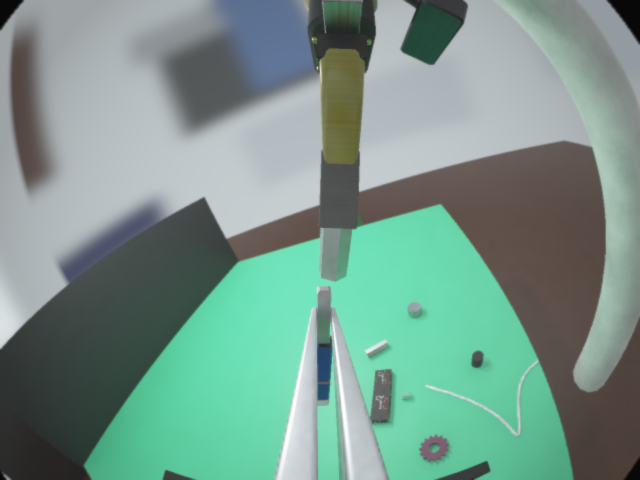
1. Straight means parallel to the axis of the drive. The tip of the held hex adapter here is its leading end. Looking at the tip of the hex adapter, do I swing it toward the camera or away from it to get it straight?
Toward
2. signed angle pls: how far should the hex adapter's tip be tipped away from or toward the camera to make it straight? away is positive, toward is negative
-11°
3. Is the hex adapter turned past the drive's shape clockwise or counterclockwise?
clockwise
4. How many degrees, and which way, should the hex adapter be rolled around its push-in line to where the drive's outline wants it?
22° counterclockwise.
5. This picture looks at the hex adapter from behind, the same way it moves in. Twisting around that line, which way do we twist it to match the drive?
Counterclockwise.
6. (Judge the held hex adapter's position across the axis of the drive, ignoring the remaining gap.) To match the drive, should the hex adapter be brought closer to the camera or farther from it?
Closer
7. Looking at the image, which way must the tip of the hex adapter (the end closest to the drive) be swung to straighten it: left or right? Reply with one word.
right
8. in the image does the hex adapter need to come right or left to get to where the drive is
left
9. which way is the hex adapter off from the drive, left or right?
right
